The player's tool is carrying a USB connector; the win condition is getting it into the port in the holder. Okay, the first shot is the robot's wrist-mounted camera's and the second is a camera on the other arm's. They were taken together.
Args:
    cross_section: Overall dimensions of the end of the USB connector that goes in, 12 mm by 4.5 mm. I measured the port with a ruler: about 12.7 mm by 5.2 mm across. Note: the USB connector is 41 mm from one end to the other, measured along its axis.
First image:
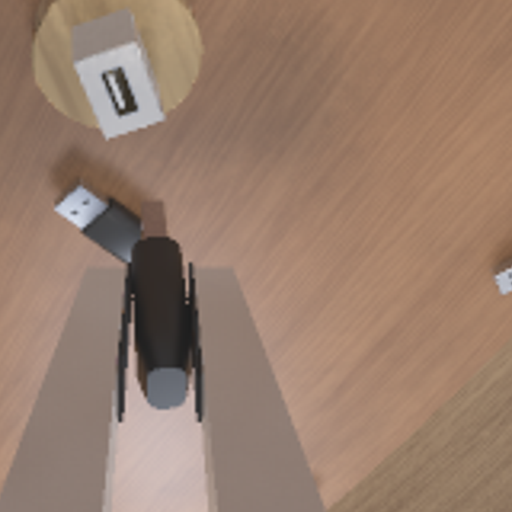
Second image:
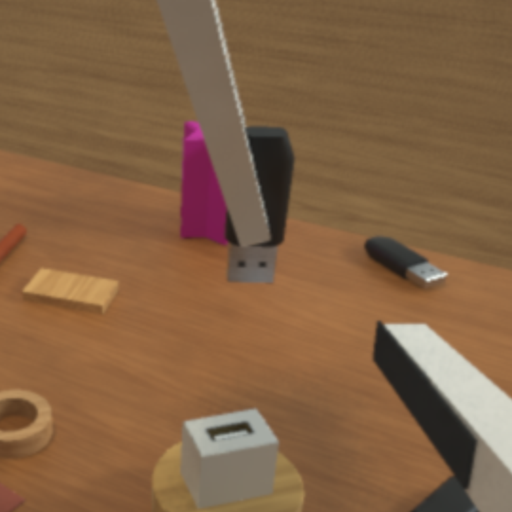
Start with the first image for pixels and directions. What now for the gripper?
Swing the USB connector's rear end 2° right, pivoting on its tip. Twist it 17° counterclockwise, as seen from its rear end. Shift the USB connector 2.7 mm left and 2.3 mm towards the camera. Then push it straight in.
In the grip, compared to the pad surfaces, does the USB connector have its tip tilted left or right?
Left
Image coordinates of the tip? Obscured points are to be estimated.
(152, 224)
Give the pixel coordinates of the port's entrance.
(120, 92)
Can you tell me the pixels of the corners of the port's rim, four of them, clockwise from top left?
(100, 73), (121, 66), (138, 110), (118, 116)
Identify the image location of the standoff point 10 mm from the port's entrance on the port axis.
(123, 113)
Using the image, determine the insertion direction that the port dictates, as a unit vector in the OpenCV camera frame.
[-0.10, -0.62, 0.78]
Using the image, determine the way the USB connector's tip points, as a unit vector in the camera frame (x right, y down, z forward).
[-0.06, -0.63, 0.77]
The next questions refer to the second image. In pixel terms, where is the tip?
(249, 278)
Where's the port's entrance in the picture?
(230, 431)
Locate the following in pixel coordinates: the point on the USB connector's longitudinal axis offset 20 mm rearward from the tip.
(256, 210)
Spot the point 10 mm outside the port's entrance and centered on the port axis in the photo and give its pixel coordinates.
(232, 403)
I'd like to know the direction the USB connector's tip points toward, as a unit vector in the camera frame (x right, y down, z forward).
[0.00, 0.84, 0.54]
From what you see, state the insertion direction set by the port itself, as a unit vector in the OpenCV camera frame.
[0.01, 0.87, 0.50]
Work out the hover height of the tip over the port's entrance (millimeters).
48.8
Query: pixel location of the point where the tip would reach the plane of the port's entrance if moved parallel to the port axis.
(236, 424)
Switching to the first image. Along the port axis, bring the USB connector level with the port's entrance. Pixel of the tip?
(132, 98)
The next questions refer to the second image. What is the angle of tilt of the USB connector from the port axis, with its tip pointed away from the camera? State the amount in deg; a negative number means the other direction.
2
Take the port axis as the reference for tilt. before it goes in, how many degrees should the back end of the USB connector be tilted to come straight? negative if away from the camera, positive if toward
-2°
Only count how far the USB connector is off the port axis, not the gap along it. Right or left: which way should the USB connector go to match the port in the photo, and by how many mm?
Left, 1.6 mm
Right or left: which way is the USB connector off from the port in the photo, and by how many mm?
Right, 1.6 mm
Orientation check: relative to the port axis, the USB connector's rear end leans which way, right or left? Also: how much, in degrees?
1° right
